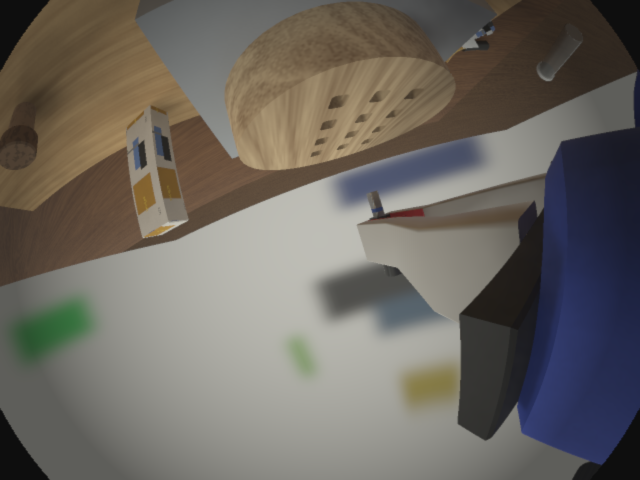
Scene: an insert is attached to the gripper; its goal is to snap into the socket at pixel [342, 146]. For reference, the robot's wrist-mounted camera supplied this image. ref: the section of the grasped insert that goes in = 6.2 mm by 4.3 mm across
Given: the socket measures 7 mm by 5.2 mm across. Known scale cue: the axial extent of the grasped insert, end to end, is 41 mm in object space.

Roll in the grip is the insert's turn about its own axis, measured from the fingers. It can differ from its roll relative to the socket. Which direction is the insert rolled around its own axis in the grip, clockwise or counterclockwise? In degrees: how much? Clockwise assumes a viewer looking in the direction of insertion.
Unclear from this view: probably between 6° clockwise and 31° counterclockwise. I'd look again from closer, or from another side.
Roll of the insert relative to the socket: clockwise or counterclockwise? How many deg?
Unclear from this view: somewhere between 15° clockwise and 21° counterclockwise. A closer look or another angle would help.
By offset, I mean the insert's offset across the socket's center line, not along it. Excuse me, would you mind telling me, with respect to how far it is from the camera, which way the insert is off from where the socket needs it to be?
Too far from the camera
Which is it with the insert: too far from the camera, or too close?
Too far from the camera, 4 mm.
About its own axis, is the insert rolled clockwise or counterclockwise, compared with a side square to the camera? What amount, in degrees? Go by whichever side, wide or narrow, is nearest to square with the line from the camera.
Can't tell exactly from this view: somewhere between 34° clockwise and 3° counterclockwise. I'd look again from closer, or from another side.
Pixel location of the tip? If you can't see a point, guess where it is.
(371, 192)
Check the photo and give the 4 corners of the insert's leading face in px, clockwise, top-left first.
(365, 194), (369, 192), (378, 190), (373, 191)
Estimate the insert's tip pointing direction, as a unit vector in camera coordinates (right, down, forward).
[-0.32, -0.94, -0.13]
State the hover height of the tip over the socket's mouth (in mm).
24 mm
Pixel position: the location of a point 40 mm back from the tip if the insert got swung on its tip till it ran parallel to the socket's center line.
(395, 270)
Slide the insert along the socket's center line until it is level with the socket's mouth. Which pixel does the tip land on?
(354, 144)
